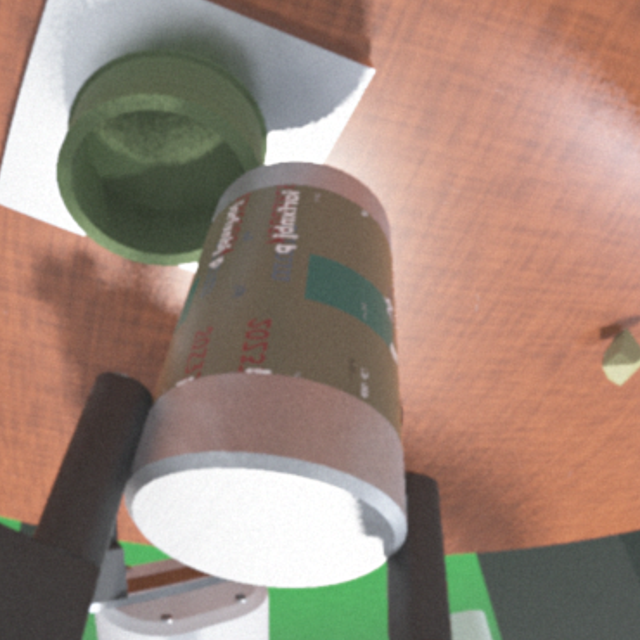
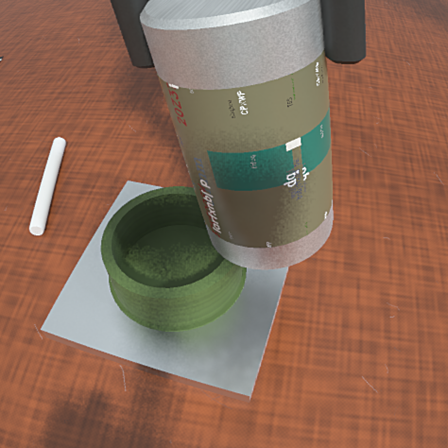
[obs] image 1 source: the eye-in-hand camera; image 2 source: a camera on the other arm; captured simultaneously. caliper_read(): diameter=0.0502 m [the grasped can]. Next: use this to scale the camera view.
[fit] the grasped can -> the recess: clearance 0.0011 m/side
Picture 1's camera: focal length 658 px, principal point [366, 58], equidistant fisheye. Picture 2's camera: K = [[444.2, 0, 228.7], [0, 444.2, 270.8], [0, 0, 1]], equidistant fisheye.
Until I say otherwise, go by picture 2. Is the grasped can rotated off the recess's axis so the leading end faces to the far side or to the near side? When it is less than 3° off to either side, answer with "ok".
Near side
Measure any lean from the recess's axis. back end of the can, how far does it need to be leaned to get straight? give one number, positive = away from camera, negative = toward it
-4°
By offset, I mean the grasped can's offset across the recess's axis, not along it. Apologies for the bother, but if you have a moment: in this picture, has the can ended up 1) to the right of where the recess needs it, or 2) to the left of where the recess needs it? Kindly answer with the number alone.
1
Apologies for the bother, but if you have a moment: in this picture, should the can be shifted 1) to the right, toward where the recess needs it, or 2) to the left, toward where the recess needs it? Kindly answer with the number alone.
2
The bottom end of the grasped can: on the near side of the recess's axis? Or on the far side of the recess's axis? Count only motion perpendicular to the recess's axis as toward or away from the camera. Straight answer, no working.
Near side
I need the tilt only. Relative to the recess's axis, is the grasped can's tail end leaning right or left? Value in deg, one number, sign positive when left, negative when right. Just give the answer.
+10
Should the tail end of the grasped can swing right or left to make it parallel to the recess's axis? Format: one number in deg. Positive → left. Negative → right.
-10
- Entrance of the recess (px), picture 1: [157, 188]
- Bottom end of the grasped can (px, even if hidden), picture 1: [302, 232]
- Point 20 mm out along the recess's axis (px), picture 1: [150, 232]
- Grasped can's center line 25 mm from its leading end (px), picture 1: [294, 290]
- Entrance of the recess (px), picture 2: [170, 236]
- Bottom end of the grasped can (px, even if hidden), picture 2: [270, 223]
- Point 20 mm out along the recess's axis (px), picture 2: [164, 204]
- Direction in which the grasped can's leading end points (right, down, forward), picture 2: [0.18, 0.60, 0.78]
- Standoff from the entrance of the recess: 11.5 mm
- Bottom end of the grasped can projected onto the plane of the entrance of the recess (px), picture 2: [269, 241]
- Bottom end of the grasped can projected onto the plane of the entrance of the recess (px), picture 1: [299, 207]
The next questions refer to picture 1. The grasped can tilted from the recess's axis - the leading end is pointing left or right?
Right
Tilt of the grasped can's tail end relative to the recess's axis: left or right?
Left
